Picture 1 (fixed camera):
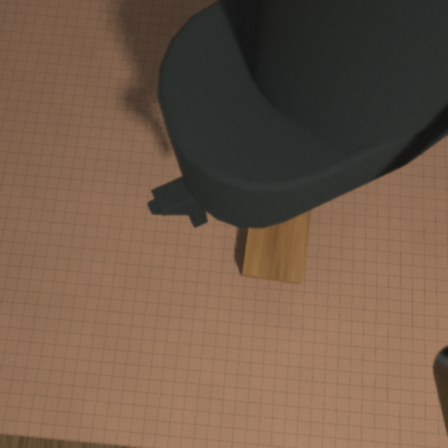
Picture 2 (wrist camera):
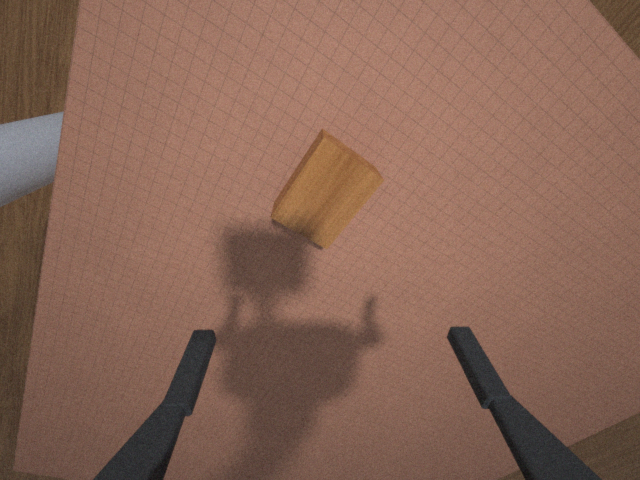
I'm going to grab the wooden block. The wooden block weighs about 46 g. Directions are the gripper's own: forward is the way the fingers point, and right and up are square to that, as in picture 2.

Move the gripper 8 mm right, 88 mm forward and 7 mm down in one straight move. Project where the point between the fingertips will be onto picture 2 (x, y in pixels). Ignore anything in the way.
(336, 236)

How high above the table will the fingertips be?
30 mm

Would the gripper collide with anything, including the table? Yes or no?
No

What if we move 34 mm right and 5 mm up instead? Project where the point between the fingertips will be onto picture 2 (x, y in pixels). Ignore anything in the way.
(417, 323)

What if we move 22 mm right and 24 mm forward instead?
(374, 293)

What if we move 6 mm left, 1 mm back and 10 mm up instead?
(318, 316)

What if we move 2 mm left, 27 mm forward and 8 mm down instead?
(325, 301)
